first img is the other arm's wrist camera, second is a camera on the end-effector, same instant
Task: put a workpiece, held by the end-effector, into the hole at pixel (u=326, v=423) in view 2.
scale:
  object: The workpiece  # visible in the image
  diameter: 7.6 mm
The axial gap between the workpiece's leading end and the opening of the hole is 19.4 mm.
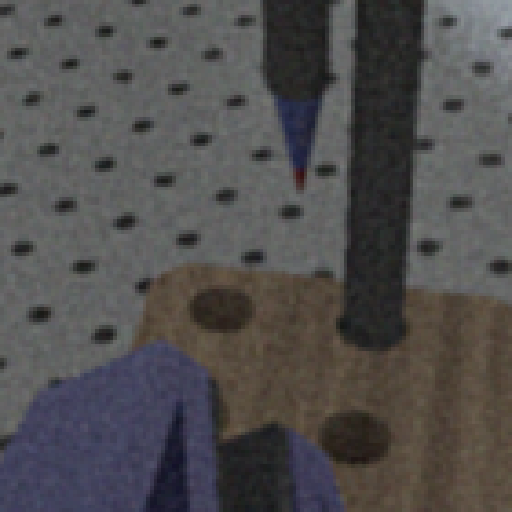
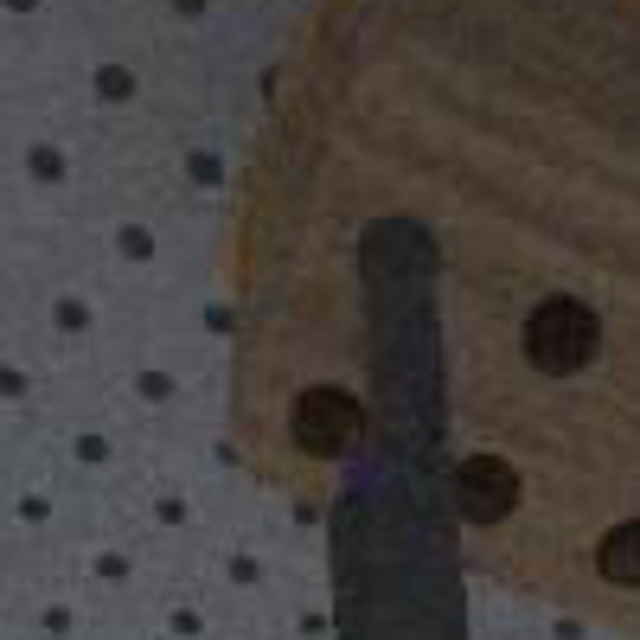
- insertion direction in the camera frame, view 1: [0.01, 0.82, 0.57]
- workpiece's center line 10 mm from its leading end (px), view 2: (361, 485)

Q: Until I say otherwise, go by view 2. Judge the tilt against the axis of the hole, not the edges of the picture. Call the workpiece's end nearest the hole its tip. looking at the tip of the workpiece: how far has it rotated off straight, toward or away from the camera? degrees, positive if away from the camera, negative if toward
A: -3°

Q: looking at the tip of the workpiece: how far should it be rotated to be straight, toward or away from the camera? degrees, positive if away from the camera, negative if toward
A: +3°
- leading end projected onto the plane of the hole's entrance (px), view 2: (352, 340)
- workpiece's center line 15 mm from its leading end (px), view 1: (298, 91)
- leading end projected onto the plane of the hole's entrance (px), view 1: (297, 313)
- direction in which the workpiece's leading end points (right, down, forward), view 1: [0.05, 0.79, 0.61]

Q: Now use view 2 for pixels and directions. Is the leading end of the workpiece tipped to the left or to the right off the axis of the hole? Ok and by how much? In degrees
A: left, 3°

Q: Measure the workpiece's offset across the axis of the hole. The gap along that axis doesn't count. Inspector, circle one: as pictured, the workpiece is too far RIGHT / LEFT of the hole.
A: Right

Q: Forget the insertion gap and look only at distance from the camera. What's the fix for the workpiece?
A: Move it away from the camera.
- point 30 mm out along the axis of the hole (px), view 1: (220, 115)
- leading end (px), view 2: (354, 429)
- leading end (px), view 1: (300, 190)
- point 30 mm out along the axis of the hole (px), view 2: (327, 570)
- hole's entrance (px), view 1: (221, 309)
